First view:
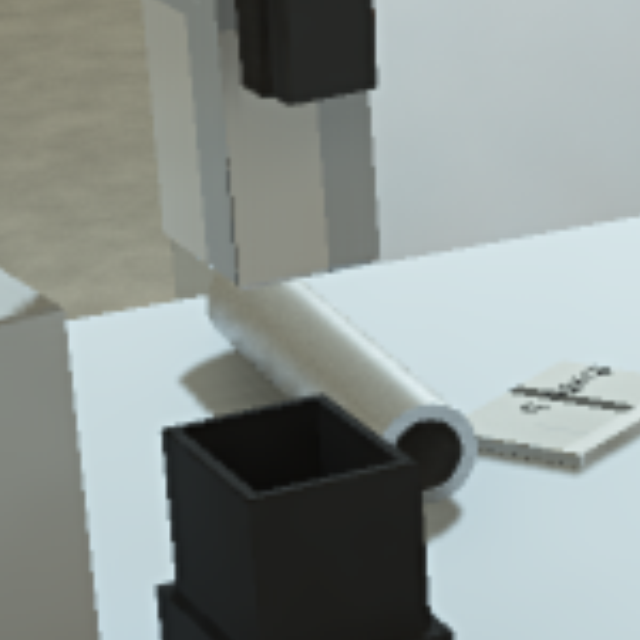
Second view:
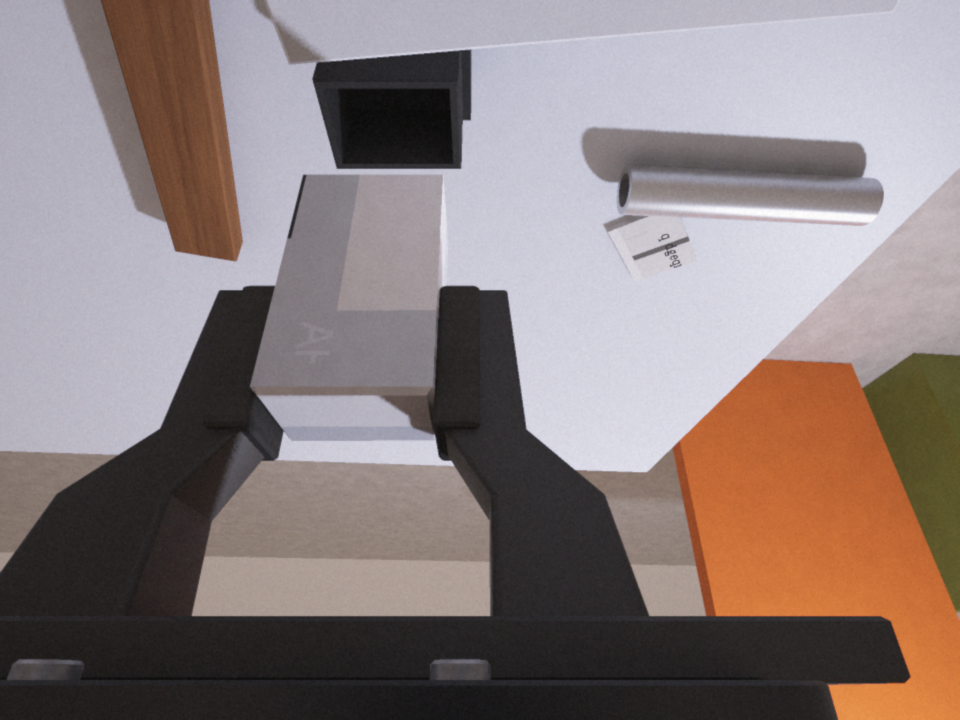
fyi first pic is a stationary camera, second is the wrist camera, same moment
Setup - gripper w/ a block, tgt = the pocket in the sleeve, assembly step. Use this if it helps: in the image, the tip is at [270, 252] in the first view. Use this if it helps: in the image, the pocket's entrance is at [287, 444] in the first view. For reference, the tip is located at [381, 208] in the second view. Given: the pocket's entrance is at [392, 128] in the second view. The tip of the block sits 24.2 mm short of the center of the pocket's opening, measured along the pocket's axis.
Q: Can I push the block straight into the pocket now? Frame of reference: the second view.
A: Yes. It's lined up and straight, so guide it straight in.

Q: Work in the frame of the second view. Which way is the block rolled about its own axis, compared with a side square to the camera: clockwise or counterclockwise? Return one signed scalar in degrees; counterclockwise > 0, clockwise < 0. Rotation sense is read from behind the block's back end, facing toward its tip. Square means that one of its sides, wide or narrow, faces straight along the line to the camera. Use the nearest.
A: 14
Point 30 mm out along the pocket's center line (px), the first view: [266, 203]
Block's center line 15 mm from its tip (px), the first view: [260, 128]
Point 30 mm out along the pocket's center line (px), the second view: [378, 231]
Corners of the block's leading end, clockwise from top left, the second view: [310, 175], [438, 175], [443, 237], [330, 237]
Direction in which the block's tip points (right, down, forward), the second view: [0.00, -0.85, 0.52]
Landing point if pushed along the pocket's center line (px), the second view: [392, 128]
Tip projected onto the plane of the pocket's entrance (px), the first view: [286, 444]

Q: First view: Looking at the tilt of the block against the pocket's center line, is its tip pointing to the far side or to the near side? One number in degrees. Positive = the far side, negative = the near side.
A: 0

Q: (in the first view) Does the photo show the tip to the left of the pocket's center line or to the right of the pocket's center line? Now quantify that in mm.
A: Left, 0.1 mm
